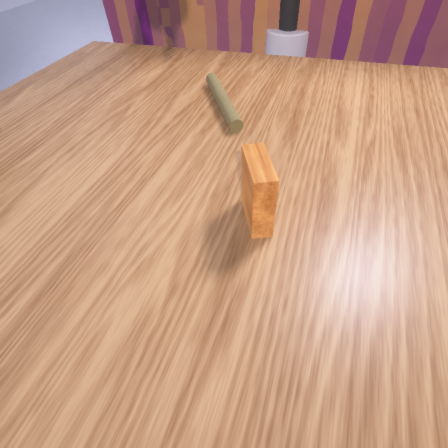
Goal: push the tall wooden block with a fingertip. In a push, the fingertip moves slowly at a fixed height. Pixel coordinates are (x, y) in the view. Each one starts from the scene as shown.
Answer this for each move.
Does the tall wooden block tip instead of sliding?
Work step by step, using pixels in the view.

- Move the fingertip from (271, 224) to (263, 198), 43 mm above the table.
Center of mass: (257, 191)
The push is 43 mm up, and the edge of the base is 26 mm past the center of mass.
Tipping takes table friction over about 0.6, and most tables have less.
Answer: No

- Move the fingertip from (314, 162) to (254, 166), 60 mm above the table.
Center of mass: (257, 191)
The push is 60 mm up, and the edge of the base is 11 mm past the center of mass.
Tipping takes table friction over about 0.2, and most tables have more.
Answer: Yes
